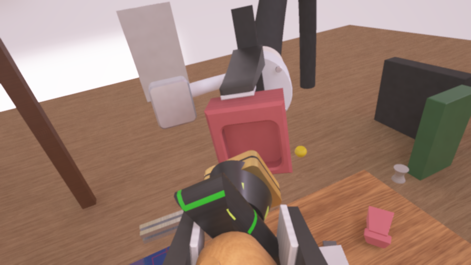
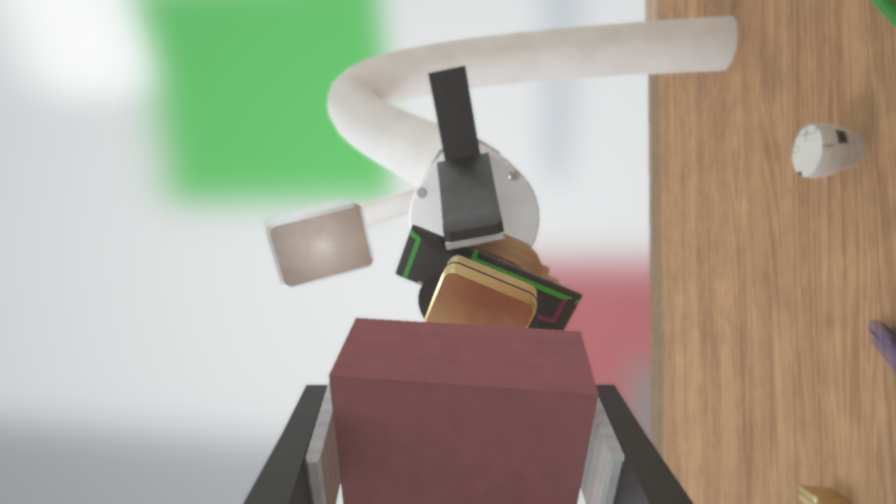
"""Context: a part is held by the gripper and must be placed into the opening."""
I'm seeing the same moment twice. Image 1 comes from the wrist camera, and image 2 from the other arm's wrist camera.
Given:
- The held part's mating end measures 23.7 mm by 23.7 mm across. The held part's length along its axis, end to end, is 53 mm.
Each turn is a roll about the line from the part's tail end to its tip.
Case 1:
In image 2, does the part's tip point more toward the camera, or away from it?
toward

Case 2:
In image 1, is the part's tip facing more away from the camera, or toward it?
away

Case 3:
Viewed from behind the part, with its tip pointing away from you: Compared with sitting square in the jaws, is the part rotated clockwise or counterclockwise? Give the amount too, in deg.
32° counterclockwise
